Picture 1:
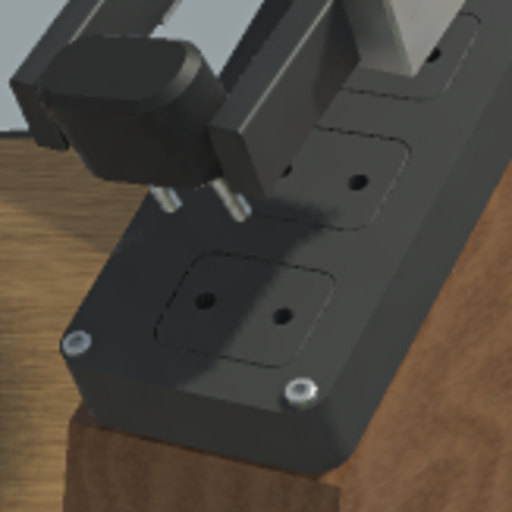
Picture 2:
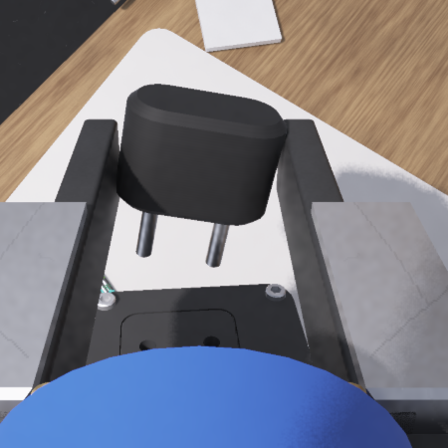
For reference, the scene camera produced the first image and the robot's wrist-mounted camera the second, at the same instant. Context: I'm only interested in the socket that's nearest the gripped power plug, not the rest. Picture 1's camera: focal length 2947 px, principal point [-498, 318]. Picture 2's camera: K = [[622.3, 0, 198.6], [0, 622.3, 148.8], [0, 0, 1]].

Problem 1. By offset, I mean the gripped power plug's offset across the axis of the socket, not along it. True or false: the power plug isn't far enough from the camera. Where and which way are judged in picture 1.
False
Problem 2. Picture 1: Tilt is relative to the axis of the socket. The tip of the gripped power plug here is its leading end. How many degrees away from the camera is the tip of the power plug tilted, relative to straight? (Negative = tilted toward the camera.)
-6°
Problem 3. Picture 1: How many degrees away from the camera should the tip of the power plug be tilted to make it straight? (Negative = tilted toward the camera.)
6°
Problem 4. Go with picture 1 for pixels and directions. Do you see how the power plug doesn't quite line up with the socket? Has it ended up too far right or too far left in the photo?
It's ended up too far right.
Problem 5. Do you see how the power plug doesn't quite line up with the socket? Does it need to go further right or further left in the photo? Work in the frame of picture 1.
It needs to go further left.
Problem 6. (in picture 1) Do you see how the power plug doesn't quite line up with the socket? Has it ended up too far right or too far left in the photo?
It's ended up too far right.
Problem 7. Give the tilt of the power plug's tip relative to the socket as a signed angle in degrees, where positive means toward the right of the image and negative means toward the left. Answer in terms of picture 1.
+9°
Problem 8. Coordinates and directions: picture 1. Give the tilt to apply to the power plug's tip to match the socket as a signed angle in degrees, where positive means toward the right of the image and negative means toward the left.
-9°
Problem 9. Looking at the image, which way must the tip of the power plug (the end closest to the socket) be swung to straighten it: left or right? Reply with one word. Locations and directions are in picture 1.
left
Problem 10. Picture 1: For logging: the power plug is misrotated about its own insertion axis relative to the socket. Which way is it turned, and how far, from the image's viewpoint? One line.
clockwise 4 degrees
